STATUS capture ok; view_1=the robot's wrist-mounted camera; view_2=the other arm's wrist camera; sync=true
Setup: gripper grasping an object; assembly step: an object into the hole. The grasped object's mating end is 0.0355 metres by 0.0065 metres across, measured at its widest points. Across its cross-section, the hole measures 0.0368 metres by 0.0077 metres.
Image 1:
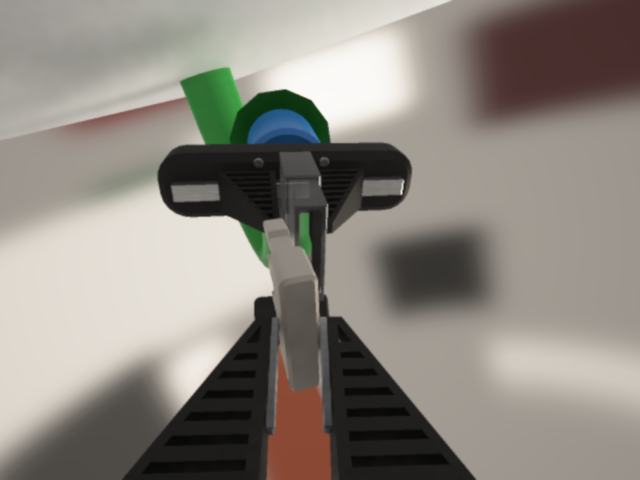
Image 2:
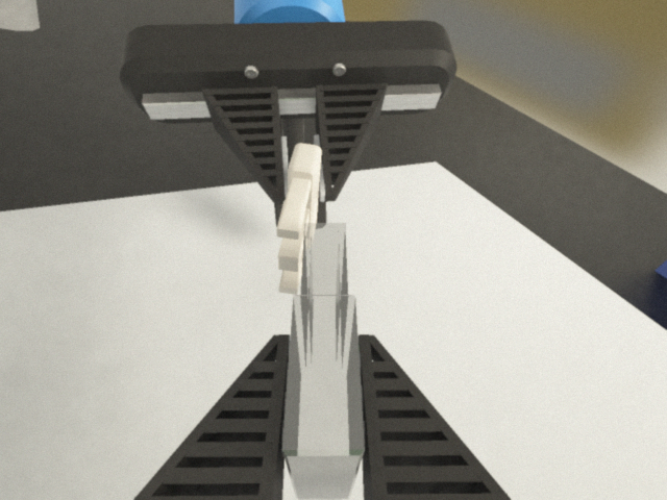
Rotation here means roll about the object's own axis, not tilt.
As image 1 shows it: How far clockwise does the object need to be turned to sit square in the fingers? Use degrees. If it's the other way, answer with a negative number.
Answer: 4
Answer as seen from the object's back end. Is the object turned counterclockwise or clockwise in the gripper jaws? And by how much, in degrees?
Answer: counterclockwise, 4°
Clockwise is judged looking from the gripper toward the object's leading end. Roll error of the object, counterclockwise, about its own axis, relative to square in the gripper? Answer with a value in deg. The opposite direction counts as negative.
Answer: 4
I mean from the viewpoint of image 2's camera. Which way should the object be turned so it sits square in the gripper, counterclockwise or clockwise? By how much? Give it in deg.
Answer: counterclockwise, 4°
